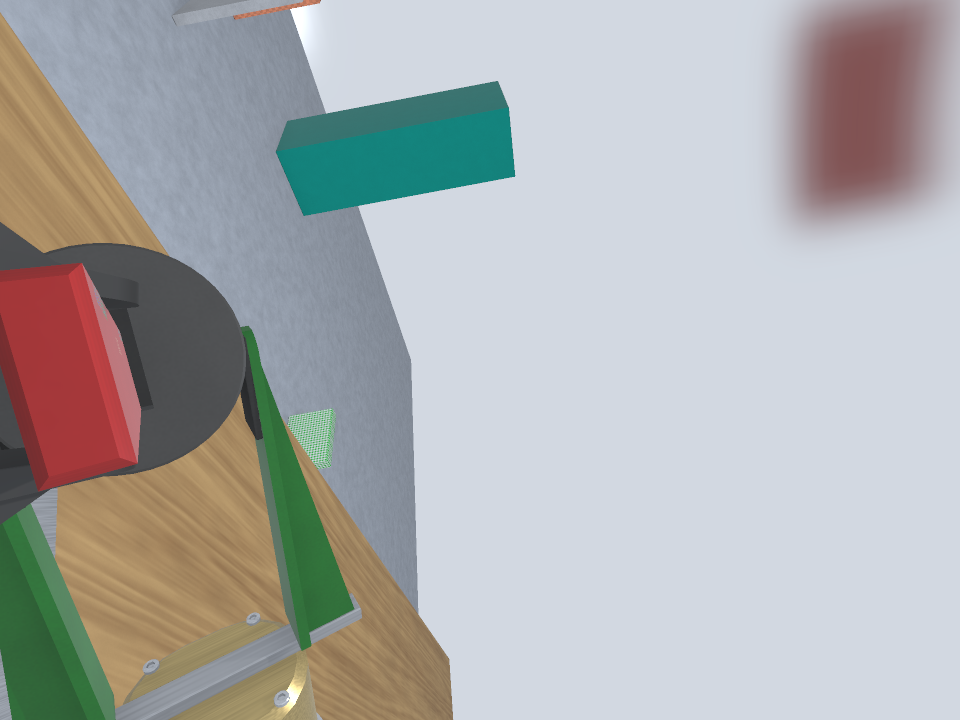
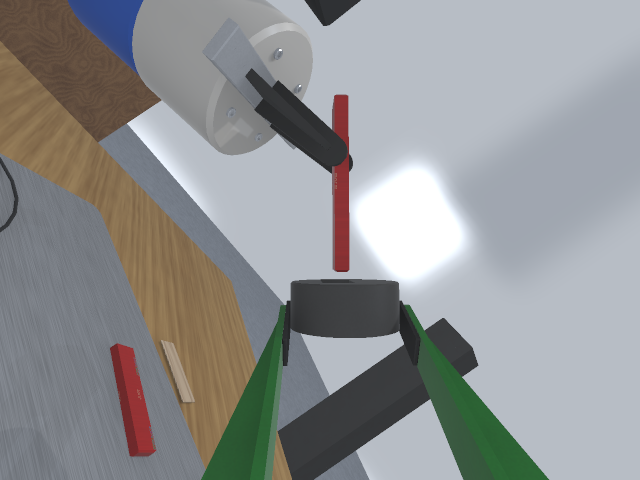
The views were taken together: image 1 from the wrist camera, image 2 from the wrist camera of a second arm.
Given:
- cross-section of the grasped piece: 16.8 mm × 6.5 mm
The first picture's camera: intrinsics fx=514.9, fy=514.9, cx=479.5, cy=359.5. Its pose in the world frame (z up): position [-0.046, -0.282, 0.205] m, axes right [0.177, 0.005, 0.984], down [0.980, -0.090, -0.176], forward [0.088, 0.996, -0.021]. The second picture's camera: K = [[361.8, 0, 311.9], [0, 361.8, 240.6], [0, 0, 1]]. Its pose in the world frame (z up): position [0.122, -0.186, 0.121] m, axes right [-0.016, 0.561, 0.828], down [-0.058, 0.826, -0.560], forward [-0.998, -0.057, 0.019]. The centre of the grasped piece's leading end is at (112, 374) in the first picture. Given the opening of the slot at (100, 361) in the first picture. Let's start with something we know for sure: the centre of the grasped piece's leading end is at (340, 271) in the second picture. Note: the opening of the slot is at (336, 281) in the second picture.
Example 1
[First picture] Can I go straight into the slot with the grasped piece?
Yes. It's lined up and straight, so push it straight in.
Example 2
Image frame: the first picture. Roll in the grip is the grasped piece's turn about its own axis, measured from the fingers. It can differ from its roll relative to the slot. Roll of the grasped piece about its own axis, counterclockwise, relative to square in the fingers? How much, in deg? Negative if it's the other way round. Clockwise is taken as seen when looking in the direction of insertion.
+14
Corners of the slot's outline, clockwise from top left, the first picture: (40, 310), (124, 299), (154, 408), (74, 427)
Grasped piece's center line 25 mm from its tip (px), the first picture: (104, 374)
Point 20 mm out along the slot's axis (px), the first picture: (92, 359)
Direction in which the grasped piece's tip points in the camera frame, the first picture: [-0.55, 0.02, 0.84]
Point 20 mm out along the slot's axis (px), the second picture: (336, 239)
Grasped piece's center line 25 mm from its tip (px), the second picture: (340, 218)
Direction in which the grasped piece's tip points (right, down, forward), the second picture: [0.00, 1.00, -0.06]
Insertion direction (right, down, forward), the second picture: [0.00, 1.00, -0.06]
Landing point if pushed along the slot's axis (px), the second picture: (340, 281)
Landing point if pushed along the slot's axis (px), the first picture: (113, 374)
